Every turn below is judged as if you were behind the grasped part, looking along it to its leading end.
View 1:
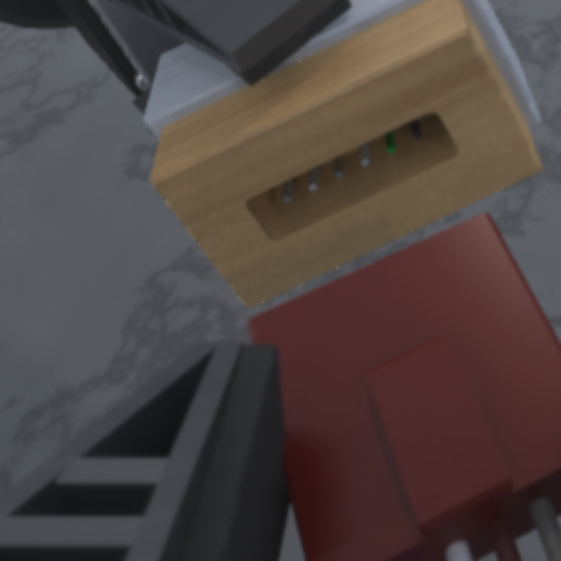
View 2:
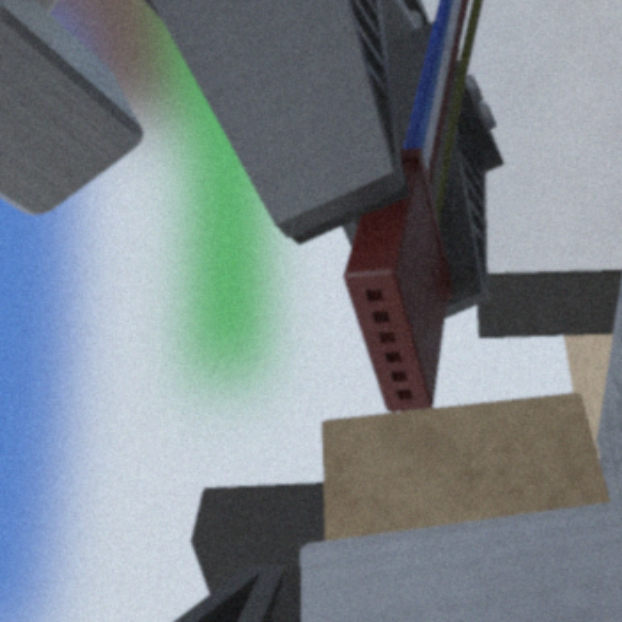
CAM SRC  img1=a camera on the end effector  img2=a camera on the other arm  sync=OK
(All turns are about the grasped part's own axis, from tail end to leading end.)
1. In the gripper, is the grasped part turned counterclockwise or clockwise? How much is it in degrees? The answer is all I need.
counterclockwise, 9 degrees
